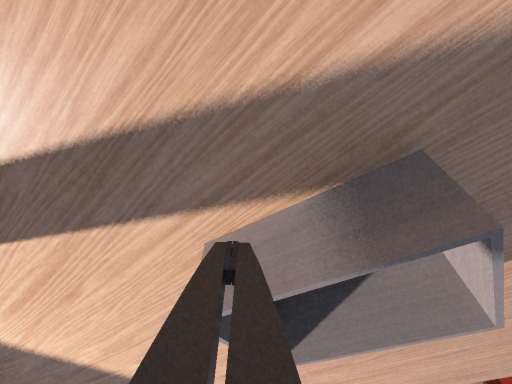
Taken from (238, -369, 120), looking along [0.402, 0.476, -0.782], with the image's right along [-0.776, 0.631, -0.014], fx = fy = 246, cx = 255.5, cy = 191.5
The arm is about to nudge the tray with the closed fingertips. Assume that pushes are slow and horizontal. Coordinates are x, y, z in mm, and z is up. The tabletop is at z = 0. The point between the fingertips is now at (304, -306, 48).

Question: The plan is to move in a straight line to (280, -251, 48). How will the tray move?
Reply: It slides, and turns clockwise by about 15° (seen from above).

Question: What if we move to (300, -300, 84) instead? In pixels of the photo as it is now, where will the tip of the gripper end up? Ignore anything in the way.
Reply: (243, 335)

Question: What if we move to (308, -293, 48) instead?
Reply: (245, 266)

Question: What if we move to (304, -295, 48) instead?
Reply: (249, 261)

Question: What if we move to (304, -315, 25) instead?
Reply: (225, 204)

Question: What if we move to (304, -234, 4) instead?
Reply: (304, 249)

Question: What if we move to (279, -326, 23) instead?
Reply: (248, 162)

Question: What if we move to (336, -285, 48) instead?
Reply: (216, 291)
